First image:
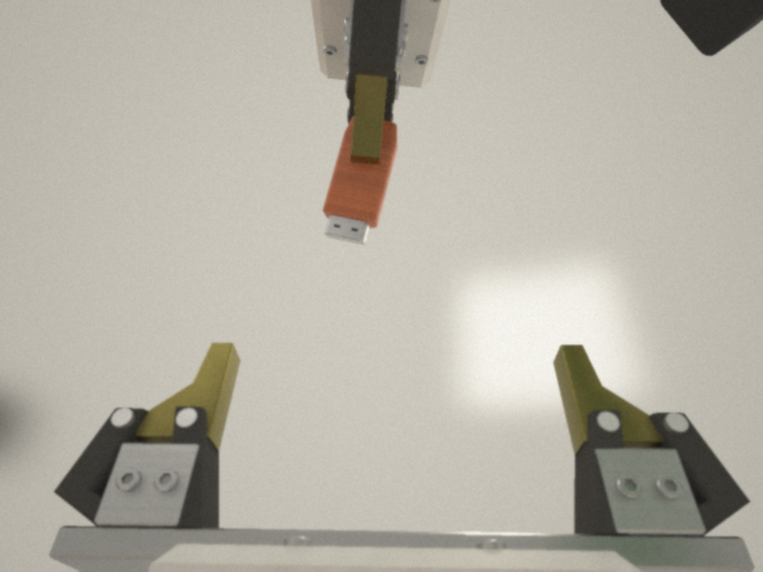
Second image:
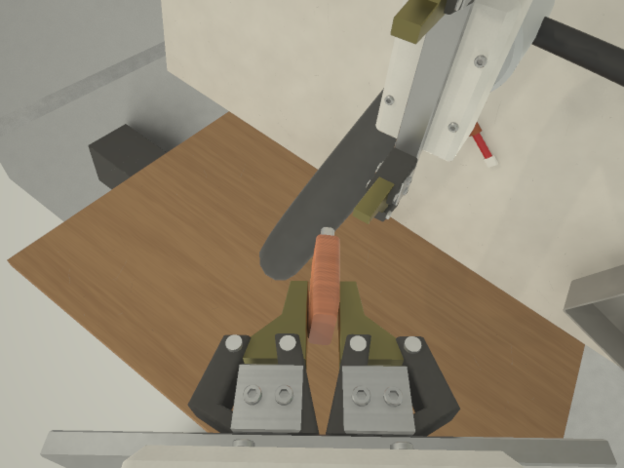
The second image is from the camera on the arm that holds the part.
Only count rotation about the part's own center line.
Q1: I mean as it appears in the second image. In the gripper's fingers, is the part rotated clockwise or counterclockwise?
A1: clockwise
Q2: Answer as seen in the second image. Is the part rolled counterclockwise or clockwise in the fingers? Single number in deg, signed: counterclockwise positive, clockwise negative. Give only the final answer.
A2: -8
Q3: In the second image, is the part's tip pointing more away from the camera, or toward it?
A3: away
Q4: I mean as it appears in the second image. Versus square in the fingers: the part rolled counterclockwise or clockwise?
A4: clockwise
